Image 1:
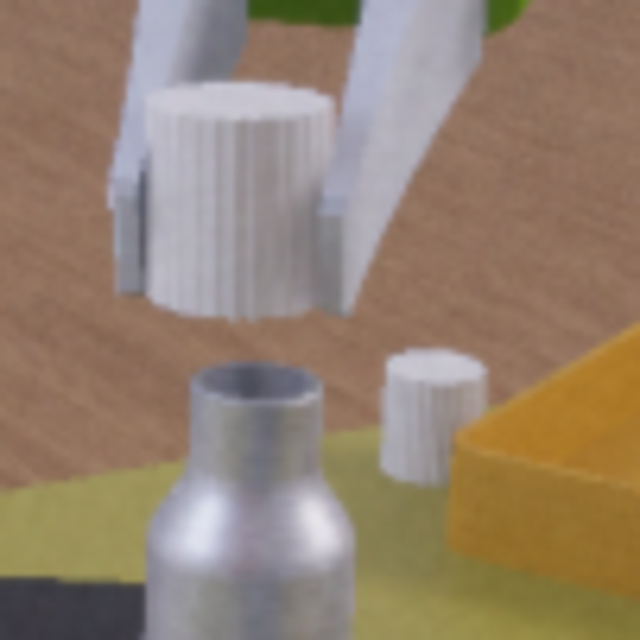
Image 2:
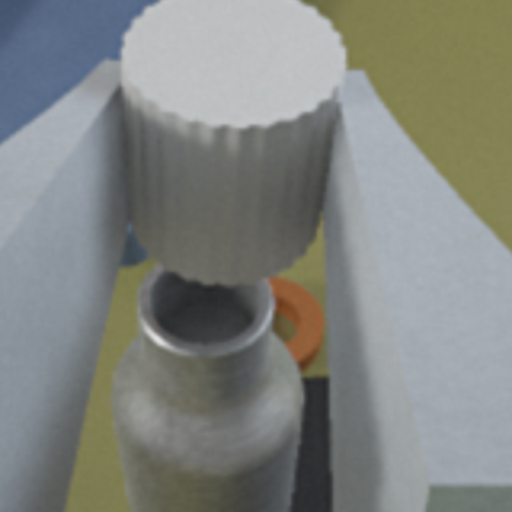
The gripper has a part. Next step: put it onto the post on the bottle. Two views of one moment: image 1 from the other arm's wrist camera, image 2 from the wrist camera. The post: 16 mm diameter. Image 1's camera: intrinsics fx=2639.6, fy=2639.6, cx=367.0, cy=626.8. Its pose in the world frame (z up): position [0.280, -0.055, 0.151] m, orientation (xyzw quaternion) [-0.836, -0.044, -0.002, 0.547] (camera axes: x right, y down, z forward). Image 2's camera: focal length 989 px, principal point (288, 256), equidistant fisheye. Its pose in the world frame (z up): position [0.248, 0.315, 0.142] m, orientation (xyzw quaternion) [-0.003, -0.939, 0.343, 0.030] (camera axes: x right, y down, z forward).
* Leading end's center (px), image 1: (238, 294)
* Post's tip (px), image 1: (257, 381)
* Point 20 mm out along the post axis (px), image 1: (263, 218)
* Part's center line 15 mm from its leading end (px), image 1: (239, 167)
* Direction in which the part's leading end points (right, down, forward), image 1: [-0.02, 0.93, 0.38]
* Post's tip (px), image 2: (205, 298)
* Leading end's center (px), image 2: (225, 209)
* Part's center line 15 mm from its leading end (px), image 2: (230, 109)
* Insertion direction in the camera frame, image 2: [-0.05, 0.64, 0.76]
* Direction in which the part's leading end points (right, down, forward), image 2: [-0.08, 0.62, 0.78]
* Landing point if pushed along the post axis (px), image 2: (224, 276)
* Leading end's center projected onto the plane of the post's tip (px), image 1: (235, 389)
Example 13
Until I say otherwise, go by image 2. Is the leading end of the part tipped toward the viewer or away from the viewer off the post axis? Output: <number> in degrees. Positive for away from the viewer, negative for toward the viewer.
2
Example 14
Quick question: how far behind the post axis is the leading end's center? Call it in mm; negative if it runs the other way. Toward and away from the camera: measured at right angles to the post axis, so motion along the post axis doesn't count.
3.4
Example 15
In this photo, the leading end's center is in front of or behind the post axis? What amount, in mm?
3.4 mm behind
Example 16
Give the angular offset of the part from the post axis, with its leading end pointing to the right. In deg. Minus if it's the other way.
-2
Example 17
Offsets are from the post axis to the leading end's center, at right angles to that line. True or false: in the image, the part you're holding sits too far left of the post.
False
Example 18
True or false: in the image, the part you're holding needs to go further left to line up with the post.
True
